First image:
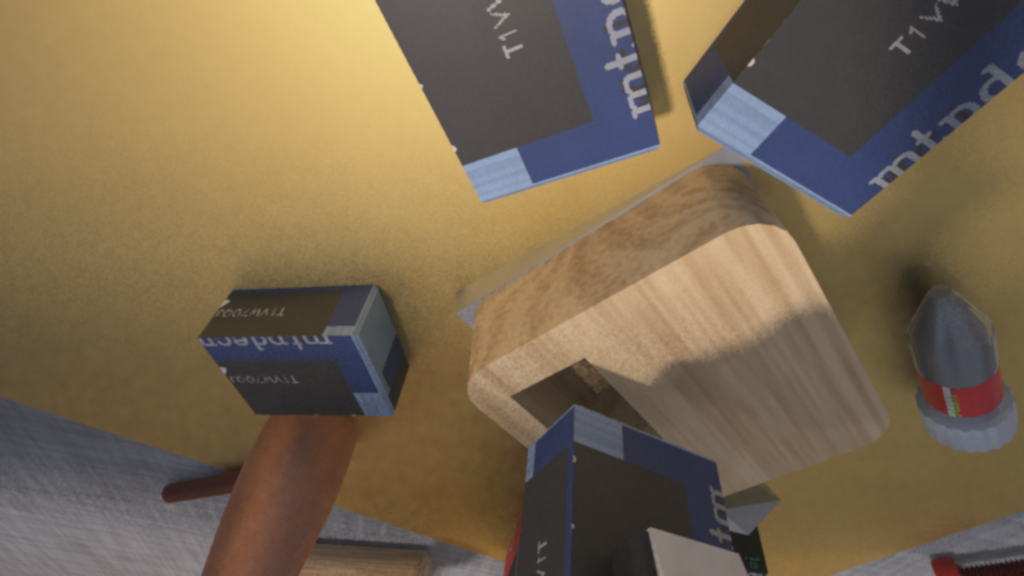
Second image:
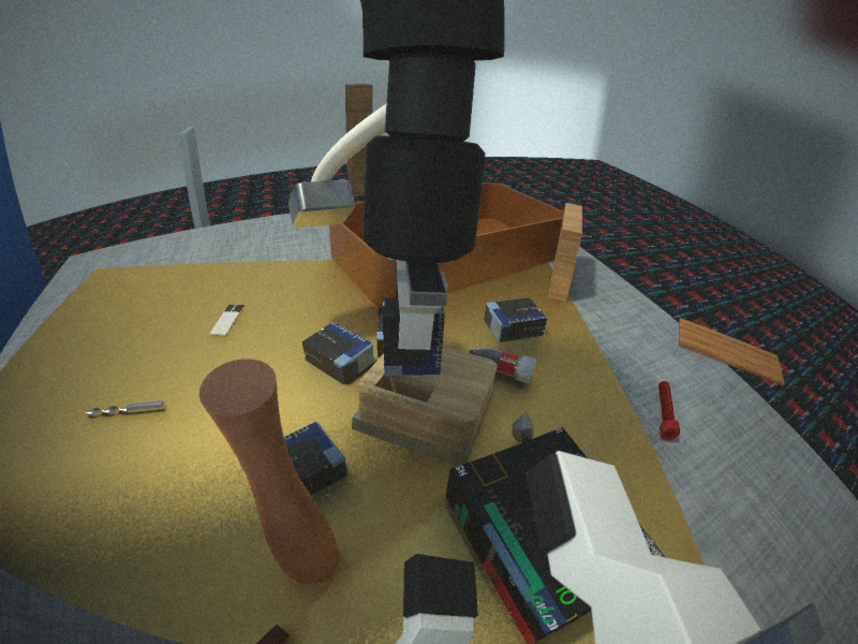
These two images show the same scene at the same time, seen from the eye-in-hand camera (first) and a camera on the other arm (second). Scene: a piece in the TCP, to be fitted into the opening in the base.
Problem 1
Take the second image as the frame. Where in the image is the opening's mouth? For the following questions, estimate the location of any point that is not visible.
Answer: (406,385)
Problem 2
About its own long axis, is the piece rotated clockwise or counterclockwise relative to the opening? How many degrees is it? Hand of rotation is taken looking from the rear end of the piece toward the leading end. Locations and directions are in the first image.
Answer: 25° counterclockwise
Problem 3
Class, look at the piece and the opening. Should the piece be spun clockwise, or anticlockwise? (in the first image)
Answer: clockwise
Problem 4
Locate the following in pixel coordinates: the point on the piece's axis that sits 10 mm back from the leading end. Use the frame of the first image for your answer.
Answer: (622,494)
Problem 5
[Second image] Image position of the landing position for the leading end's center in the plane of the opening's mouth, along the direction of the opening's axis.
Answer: (410,380)
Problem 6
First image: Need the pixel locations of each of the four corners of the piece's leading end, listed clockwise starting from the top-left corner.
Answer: (534,443), (576,404), (708,457), (657,490)
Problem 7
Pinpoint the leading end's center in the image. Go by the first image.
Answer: (620,450)
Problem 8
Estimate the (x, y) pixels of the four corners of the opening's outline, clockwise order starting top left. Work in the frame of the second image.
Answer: (387,369), (437,384), (426,402), (374,385)
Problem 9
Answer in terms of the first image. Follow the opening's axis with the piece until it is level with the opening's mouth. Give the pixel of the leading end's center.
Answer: (613,409)
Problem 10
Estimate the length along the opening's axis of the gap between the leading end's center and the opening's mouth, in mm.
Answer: 11.1
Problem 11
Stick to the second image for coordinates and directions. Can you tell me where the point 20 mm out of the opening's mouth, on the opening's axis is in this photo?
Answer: (408,359)
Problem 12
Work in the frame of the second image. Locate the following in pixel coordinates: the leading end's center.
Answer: (411,366)
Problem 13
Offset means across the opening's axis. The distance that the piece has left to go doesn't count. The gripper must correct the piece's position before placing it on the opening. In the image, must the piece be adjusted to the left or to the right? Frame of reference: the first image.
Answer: To the left
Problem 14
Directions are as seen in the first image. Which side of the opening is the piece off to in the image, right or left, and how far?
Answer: Right, 5.6 mm
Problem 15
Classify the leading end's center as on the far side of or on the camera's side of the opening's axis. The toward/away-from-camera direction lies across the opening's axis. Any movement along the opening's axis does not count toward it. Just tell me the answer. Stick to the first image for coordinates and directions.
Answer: Camera's side
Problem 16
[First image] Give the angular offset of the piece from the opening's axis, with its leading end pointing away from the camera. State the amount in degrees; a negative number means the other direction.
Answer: -3
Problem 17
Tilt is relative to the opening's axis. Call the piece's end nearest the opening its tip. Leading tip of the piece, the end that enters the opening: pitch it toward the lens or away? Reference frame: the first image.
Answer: Away
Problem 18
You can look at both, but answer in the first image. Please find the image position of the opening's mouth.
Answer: (590,419)
